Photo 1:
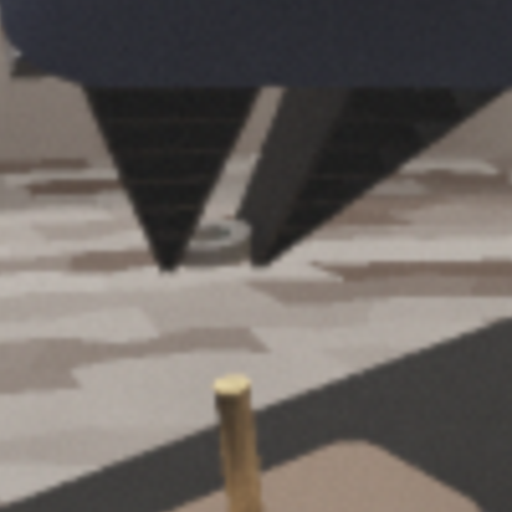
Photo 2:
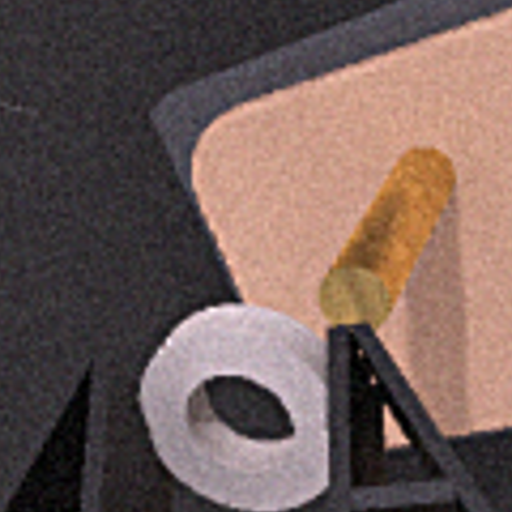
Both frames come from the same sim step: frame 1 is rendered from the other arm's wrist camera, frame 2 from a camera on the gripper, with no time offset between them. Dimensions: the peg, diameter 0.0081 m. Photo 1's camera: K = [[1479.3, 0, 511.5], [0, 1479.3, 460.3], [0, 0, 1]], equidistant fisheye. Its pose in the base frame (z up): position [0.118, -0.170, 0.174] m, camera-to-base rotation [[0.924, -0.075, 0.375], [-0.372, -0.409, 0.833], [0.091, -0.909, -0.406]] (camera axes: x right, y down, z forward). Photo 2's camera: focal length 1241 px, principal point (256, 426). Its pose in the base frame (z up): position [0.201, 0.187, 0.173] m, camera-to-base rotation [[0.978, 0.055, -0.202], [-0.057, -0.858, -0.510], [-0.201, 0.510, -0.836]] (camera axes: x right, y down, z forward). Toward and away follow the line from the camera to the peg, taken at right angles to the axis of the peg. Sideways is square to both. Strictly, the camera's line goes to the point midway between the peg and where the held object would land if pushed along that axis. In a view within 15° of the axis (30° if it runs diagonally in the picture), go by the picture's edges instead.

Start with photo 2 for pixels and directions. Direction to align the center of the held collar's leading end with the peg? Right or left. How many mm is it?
Right, 3.4 mm
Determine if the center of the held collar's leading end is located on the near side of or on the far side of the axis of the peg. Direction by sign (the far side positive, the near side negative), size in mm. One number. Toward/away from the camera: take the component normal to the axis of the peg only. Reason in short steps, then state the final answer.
Photo 2: leading end at (256, 395), peg at (354, 300)
Photo 1: leading end at (210, 253), peg at (231, 384)
Let g be the gap along the axis, d the offset away from photo 2's camera, and s the offset to the right in photo 2
s ≈ -3.4 mm
In photo 2 it looks 11.2 mm out along the axis: 0.53 g + 0.85 d + 0.02 s = 11.2
In photo 1 it looks 28.6 mm out along the axis: 0.9 g - 0.41 d - 0.14 s = 28.6
Solving: g = 29.0 mm, d = -4.9 mm
So: -4.9
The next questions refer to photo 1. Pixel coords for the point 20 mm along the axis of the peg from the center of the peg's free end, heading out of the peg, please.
(222, 301)
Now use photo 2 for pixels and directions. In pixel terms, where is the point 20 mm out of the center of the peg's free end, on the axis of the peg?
(299, 398)
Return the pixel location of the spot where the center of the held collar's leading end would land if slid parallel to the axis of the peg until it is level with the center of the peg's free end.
(346, 251)
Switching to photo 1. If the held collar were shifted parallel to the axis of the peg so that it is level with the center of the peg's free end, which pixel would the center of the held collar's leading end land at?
(223, 374)
